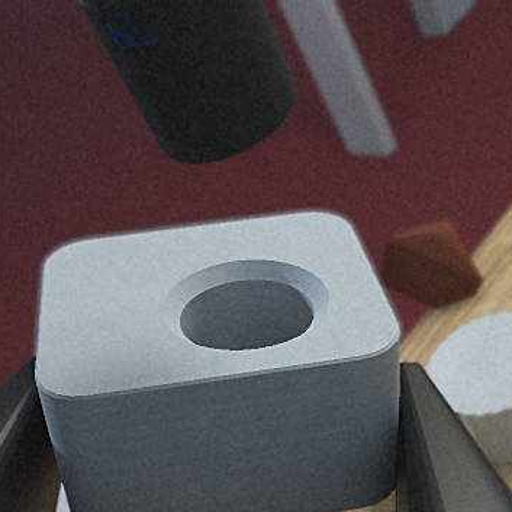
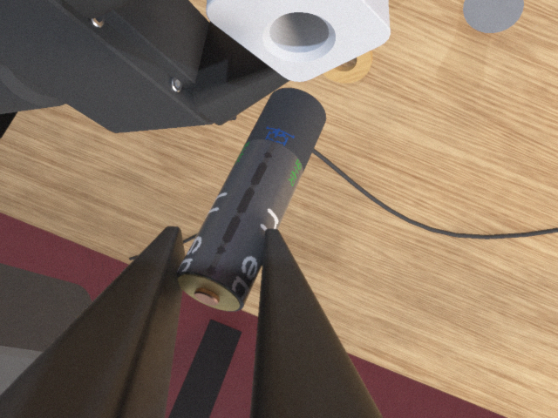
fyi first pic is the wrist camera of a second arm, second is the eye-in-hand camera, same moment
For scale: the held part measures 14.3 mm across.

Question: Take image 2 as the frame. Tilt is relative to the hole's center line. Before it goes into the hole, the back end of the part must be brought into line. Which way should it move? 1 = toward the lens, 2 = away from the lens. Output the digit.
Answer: 2

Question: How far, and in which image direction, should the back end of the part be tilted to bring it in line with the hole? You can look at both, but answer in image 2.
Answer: 19.1° to the right

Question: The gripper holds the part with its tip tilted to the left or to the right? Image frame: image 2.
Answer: The tip is tilted to the right.

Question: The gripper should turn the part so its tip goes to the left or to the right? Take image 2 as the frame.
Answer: So the tip goes to the left.
